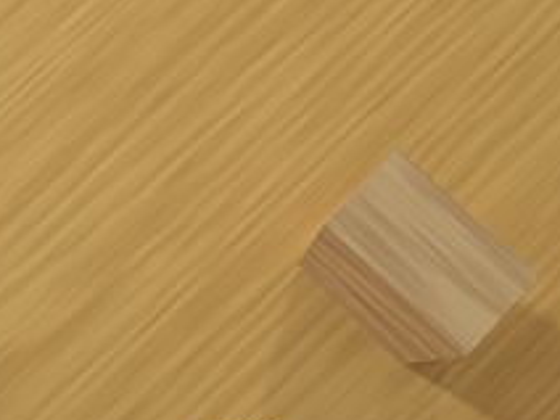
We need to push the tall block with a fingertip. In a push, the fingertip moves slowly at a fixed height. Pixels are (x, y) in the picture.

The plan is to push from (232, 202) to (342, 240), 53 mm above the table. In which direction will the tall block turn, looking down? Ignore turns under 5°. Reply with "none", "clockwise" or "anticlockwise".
none
